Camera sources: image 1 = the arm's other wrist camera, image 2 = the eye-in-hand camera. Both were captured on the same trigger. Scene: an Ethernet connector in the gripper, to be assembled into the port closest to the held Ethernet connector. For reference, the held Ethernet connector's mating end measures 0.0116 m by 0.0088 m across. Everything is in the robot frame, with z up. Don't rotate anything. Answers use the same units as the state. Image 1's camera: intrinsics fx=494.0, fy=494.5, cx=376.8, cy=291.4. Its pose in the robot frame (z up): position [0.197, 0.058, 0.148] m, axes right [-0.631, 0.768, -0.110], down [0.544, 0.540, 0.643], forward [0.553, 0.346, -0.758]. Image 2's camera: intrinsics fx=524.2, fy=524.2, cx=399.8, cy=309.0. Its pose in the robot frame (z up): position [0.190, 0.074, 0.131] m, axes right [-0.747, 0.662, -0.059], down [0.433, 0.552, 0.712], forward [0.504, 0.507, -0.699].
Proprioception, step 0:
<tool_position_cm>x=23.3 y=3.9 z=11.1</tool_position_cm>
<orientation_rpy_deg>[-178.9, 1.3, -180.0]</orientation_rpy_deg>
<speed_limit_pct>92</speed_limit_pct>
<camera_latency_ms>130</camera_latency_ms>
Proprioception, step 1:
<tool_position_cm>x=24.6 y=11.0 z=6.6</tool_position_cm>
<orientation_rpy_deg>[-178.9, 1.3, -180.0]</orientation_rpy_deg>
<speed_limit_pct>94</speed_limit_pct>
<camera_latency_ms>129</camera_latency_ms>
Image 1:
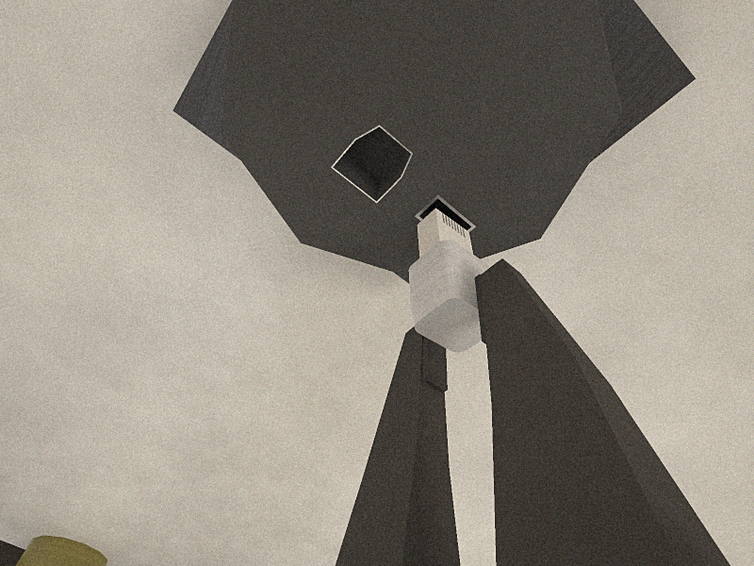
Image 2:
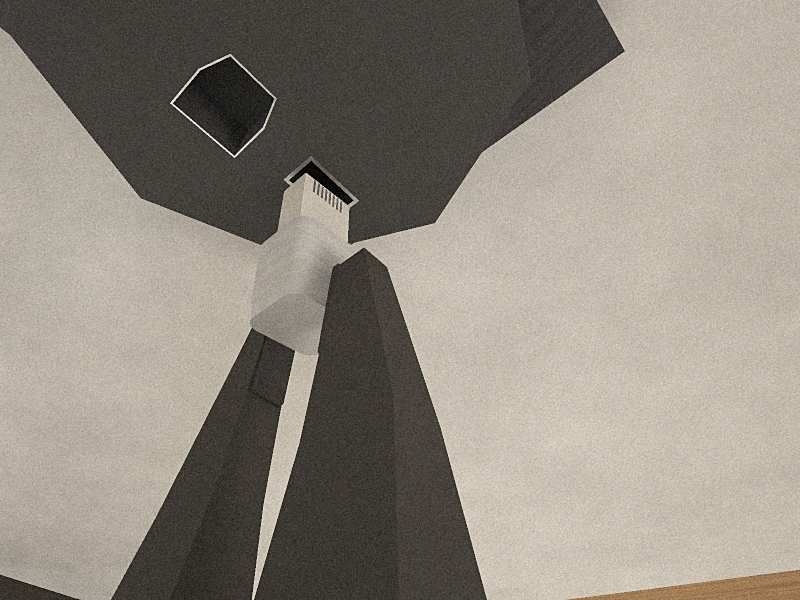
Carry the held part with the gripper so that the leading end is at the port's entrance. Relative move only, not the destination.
x=-0.1 y=0.0 z=-0.2

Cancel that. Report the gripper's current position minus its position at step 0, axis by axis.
x=1.3 y=7.1 z=-4.5

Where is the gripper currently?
x=24.6 y=11.0 z=6.6

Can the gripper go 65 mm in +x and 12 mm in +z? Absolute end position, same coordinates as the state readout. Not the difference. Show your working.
Now at x=24.6 y=11.0 z=6.6
Move by x=6.5 y=0.0 z=1.2
x: 24.6 + 6.5 = 31.1
y: 11.0 + 0.0 = 11.0
z: 6.6 + 1.2 = 7.8
Answer: x=31.1 y=11.0 z=7.8
